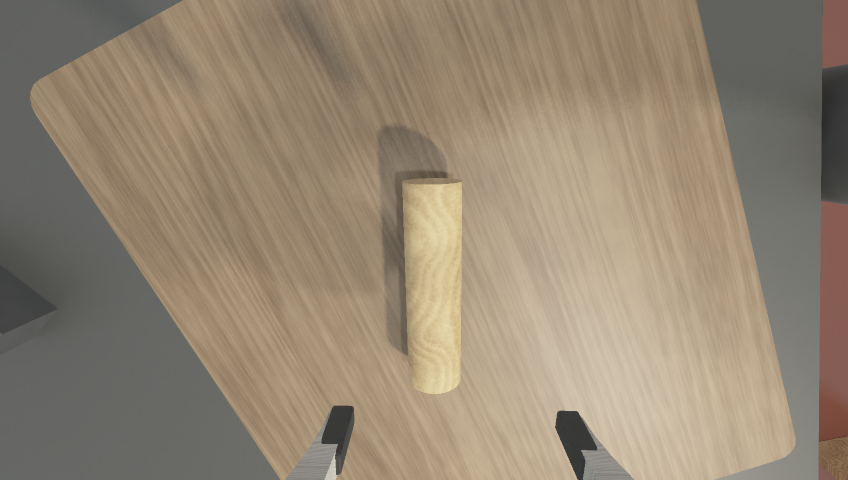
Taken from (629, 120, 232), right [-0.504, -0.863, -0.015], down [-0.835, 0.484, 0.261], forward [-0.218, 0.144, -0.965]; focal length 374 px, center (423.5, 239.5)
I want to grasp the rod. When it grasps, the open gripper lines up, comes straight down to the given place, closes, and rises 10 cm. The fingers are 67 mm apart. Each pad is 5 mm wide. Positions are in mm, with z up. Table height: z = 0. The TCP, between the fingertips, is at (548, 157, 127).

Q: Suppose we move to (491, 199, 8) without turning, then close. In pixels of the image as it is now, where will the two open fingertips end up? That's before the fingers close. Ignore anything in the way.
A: (381, 376) and (479, 379)

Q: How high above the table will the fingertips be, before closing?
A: 8 mm

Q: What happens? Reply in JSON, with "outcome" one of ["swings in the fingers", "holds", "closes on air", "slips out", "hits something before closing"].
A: {"outcome": "closes on air"}

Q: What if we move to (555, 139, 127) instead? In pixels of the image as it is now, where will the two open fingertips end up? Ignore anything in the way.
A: (390, 373) and (599, 378)

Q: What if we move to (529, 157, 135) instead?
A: (380, 472) and (587, 477)

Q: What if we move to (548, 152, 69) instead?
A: (388, 323) and (527, 326)

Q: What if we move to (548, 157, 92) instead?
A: (370, 356) and (528, 359)
